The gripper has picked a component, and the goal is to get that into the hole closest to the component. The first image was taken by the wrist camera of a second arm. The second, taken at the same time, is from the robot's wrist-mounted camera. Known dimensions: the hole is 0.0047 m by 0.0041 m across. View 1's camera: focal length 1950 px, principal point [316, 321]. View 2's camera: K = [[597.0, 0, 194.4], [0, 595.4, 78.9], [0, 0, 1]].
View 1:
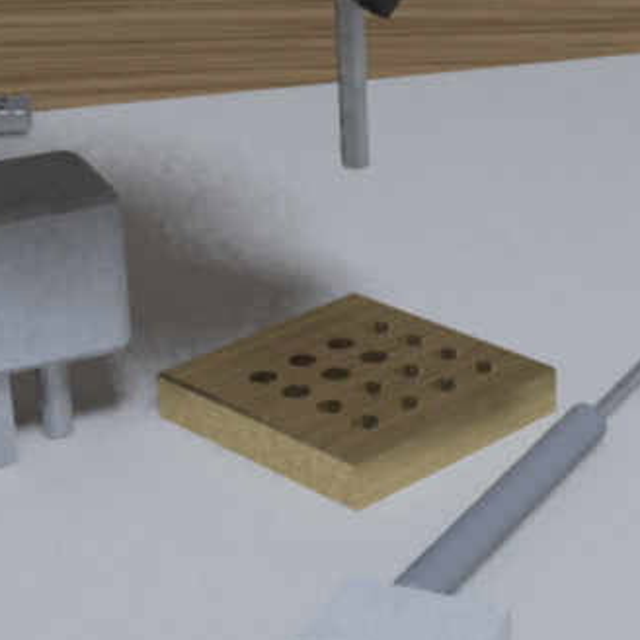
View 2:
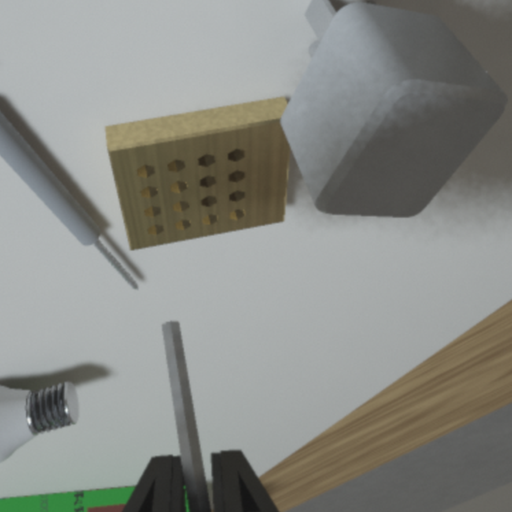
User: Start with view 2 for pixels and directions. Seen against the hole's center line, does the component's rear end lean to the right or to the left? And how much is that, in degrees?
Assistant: 0°
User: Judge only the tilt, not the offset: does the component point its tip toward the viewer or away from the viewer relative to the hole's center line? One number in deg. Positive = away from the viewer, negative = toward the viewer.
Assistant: 0
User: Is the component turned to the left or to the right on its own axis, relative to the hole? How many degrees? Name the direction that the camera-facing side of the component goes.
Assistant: 0°
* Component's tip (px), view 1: [355, 165]
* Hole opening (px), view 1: [365, 421]
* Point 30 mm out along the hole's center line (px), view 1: [358, 222]
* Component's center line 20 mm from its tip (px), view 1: [349, 18]
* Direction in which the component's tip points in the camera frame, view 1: [0.05, 0.91, 0.41]
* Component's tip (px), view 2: [170, 324]
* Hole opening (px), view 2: [145, 171]
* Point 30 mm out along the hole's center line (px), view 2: [164, 285]
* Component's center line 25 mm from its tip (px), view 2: [194, 475]
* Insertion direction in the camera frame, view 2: [-0.18, -0.64, 0.74]
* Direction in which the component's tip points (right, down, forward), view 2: [-0.18, -0.64, 0.74]
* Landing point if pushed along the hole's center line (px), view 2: [146, 171]
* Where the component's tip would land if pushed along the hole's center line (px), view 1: [365, 421]
